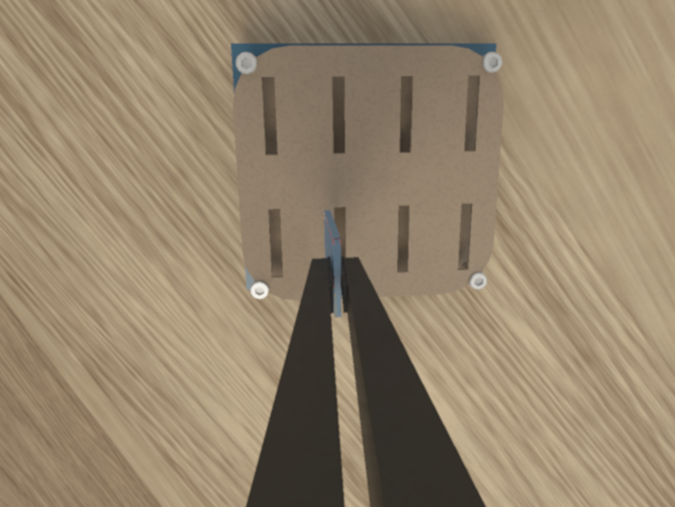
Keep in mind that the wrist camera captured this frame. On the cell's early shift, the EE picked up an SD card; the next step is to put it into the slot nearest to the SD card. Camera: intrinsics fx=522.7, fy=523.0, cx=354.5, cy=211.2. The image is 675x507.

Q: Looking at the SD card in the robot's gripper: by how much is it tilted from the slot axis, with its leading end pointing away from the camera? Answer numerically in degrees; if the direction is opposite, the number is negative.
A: 1

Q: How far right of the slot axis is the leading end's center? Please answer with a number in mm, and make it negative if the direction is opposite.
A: -4

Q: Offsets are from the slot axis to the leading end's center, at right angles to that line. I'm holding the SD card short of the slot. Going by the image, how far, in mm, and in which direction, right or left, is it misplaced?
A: 4 mm, left

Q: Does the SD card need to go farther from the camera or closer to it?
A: Farther from the camera, by 4 mm.

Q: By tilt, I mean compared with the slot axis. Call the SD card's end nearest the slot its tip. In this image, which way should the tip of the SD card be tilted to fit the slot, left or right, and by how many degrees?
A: Right, 3 degrees

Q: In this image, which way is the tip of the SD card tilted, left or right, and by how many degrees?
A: Left, 3 degrees
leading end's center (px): [327, 243]
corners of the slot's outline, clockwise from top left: [334, 207], [345, 206], [346, 274], [335, 275]
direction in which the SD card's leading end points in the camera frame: [-0.14, -0.25, 0.96]
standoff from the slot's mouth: 10 mm
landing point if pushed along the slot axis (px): [326, 234]
